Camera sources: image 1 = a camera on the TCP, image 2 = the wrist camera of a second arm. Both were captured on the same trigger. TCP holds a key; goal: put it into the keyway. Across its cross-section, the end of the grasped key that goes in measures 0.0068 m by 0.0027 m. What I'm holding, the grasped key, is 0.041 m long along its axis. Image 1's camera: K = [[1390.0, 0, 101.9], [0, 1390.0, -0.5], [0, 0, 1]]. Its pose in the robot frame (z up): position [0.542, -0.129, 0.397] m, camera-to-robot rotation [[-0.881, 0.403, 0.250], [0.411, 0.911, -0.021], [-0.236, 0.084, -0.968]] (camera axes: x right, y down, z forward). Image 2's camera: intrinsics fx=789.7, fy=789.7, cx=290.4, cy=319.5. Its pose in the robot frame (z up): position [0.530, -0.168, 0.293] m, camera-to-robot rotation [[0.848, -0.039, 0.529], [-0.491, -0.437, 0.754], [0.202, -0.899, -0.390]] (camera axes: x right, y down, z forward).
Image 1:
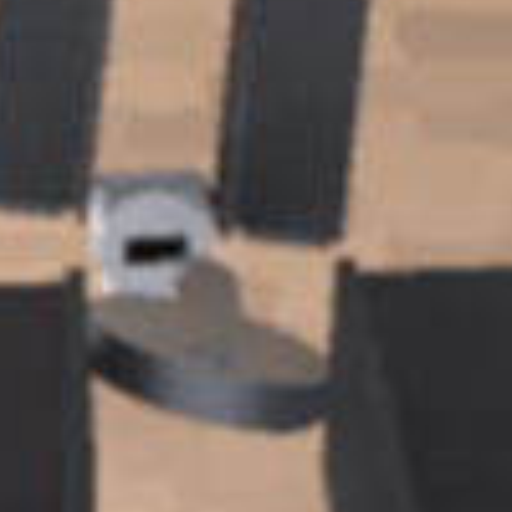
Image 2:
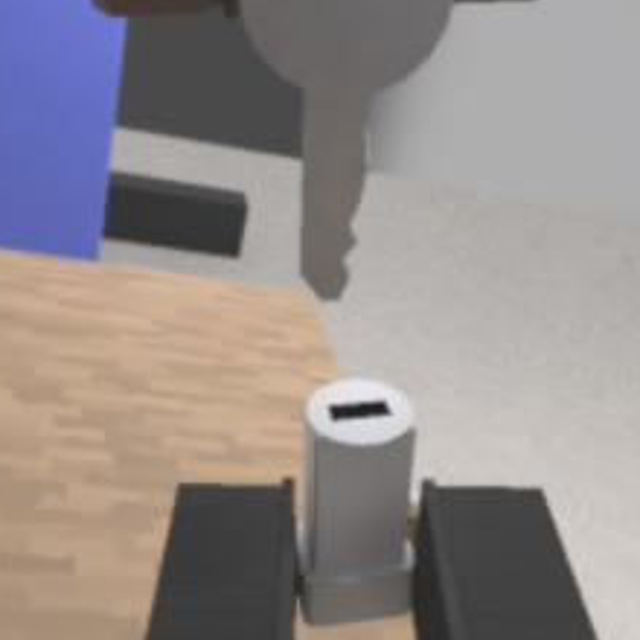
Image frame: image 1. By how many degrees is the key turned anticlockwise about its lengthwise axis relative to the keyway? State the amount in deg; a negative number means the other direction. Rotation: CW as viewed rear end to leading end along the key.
-17
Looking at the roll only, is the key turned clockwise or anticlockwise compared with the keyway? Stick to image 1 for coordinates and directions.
Clockwise
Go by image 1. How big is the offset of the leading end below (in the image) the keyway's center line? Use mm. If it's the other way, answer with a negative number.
-1
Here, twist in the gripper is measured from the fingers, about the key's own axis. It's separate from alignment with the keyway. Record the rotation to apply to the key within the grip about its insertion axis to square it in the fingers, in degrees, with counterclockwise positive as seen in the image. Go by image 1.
+15°
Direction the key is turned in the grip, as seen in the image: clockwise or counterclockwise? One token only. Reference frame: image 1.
clockwise
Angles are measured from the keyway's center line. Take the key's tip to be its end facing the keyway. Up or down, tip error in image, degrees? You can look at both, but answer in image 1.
Up 2°
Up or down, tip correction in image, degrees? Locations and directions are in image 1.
Down 2°
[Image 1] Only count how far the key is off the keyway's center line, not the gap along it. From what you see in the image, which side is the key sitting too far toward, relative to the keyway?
The right
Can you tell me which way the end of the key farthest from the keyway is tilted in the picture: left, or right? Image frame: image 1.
Left
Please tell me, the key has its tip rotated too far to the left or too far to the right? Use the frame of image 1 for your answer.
Too far to the right.
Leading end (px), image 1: [197, 268]
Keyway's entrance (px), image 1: [155, 250]
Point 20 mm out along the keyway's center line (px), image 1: [159, 284]
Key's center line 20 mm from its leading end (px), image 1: [201, 320]
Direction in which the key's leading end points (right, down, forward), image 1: [0.05, -0.03, 1.00]
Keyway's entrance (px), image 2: [359, 410]
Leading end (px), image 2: [331, 295]
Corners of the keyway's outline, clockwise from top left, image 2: [326, 405], [385, 399], [392, 416], [332, 422]
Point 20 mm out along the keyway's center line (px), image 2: [366, 261]
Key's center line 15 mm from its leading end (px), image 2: [337, 160]
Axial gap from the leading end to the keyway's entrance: 16 mm
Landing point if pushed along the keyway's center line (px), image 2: [328, 417]
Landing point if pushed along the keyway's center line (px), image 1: [190, 242]
